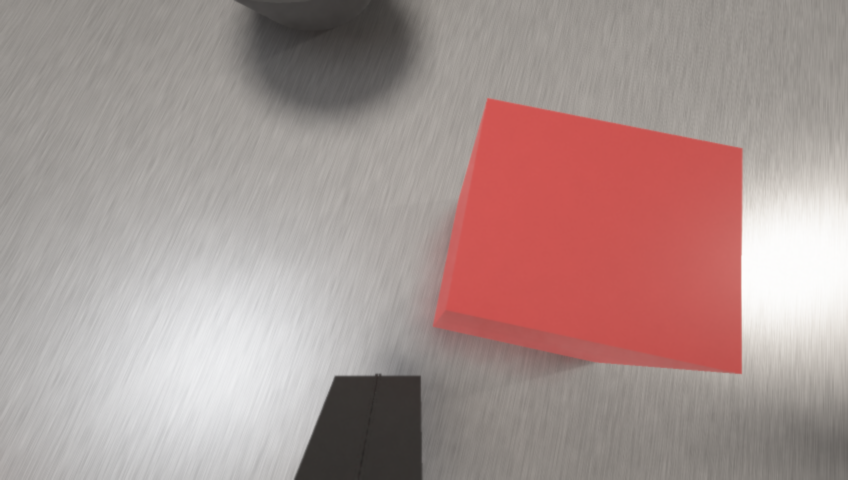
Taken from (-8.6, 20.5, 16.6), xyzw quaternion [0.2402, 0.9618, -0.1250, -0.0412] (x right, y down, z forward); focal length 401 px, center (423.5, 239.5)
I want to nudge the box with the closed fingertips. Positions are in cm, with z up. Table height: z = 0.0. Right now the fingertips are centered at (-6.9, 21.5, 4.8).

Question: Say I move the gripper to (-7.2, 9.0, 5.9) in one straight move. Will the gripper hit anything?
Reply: No
